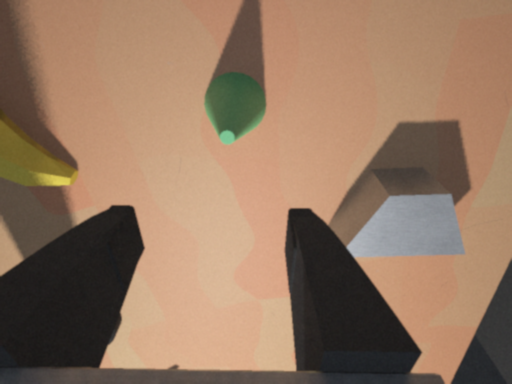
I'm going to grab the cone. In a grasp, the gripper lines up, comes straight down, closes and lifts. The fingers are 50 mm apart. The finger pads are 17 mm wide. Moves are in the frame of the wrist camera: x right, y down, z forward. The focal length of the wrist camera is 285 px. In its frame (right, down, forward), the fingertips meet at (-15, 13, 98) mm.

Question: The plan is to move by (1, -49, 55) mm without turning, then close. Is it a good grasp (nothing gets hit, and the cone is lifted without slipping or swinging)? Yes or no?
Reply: Yes

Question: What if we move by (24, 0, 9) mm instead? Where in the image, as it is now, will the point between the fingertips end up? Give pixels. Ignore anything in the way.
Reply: (281, 226)

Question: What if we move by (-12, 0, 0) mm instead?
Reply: (177, 229)
